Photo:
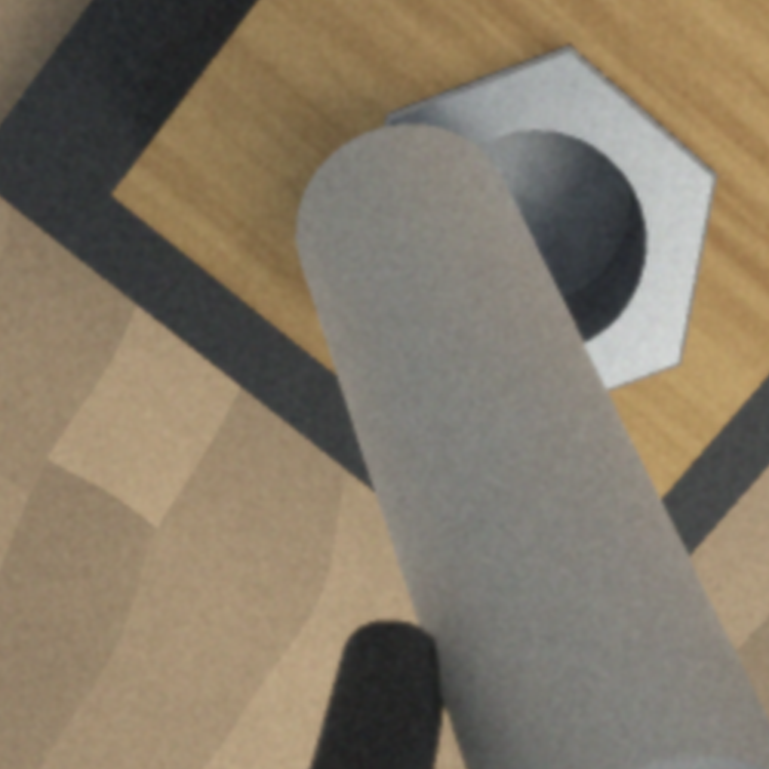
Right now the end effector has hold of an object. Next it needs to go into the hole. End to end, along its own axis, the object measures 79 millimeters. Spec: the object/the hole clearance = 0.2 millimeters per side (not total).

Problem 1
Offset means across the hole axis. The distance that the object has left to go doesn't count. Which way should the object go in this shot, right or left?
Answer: It should go right.
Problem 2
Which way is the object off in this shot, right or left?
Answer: It's off to the left.
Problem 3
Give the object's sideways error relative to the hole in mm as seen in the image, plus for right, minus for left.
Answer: -10.1 mm
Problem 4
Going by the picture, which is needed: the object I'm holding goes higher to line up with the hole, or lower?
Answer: lower
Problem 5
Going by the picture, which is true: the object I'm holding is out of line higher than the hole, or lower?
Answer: higher
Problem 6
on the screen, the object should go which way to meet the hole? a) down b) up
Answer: a
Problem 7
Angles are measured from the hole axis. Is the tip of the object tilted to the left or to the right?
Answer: The tip is tilted to the left.
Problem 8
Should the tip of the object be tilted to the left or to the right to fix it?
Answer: The tip should be tilted to the right.
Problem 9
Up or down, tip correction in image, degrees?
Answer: Down 17°
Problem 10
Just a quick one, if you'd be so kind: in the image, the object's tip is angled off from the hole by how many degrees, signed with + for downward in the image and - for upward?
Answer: -17°
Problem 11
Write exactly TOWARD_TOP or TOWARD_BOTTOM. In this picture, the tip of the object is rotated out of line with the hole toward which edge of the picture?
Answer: TOWARD_TOP
